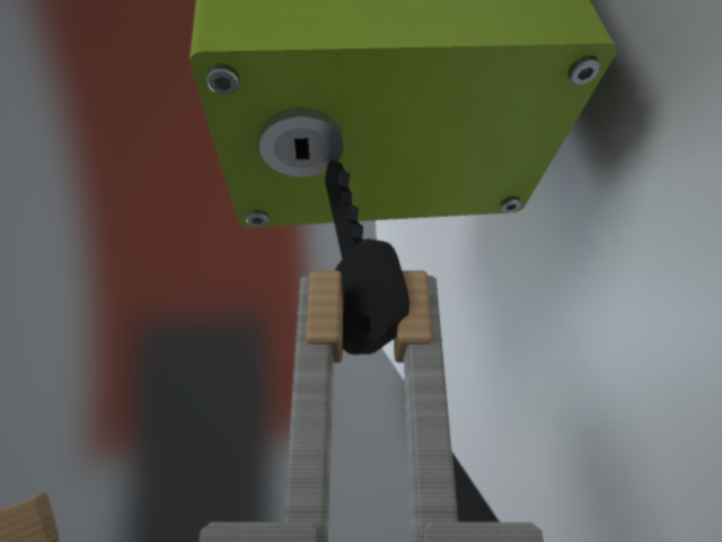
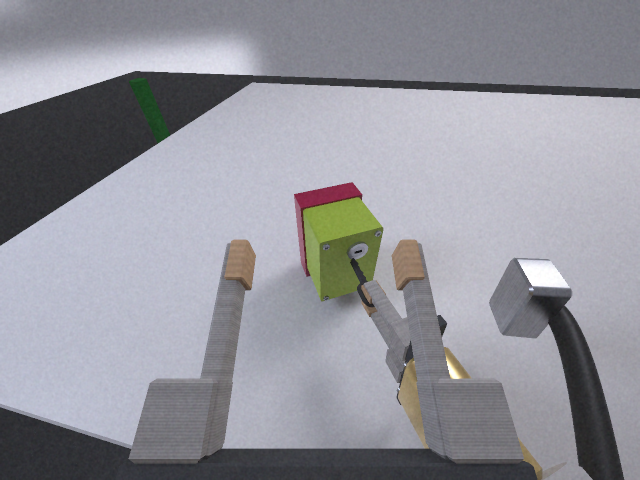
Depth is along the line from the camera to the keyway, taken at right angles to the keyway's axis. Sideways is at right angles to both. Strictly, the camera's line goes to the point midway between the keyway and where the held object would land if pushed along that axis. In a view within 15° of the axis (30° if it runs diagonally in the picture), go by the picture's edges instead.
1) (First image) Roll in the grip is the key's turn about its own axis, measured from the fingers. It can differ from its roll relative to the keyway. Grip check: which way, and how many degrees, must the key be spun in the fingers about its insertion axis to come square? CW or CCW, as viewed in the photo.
CCW 31°

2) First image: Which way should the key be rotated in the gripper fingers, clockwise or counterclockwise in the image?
Counterclockwise

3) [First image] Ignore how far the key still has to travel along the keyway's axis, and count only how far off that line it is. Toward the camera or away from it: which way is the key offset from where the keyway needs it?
Away

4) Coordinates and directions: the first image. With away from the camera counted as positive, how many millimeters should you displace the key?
-5.1 mm

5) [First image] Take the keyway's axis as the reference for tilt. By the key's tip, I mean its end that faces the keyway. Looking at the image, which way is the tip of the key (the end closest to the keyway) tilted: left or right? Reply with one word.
left

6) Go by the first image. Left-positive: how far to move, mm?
7.1 mm

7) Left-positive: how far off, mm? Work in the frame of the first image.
-7.1 mm

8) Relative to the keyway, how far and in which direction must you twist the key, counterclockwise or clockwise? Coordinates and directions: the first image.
Twist it 28° counterclockwise.
